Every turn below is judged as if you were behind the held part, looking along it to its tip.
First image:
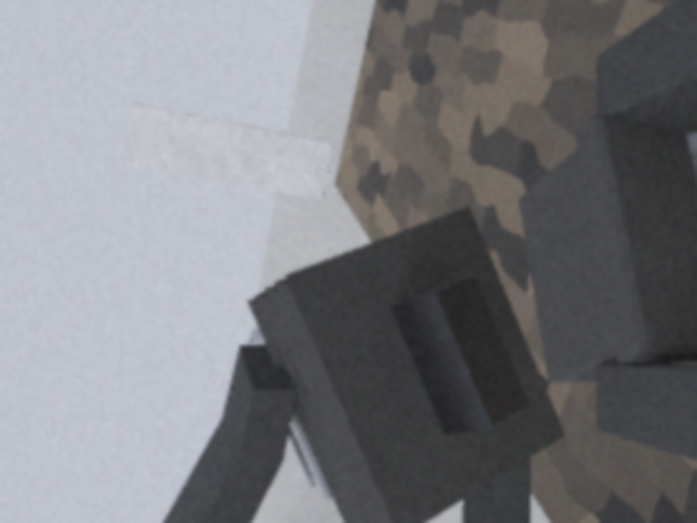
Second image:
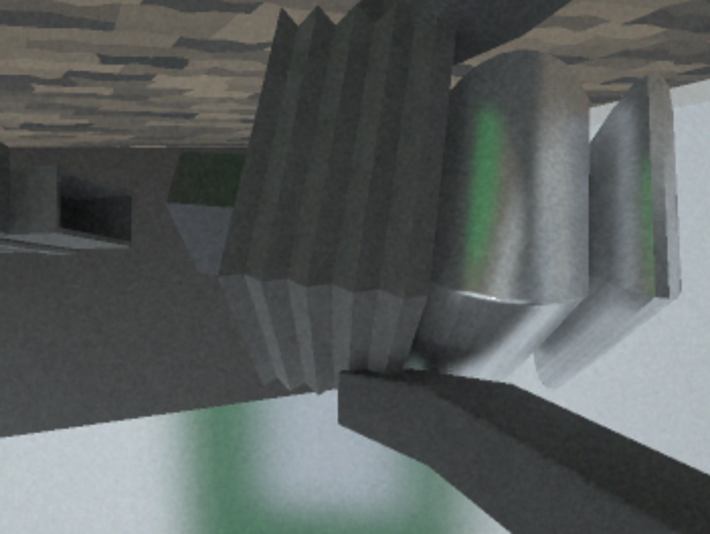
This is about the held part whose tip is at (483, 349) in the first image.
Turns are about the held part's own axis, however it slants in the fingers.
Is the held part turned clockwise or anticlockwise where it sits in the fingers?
Clockwise
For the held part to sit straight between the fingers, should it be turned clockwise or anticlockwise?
Anticlockwise
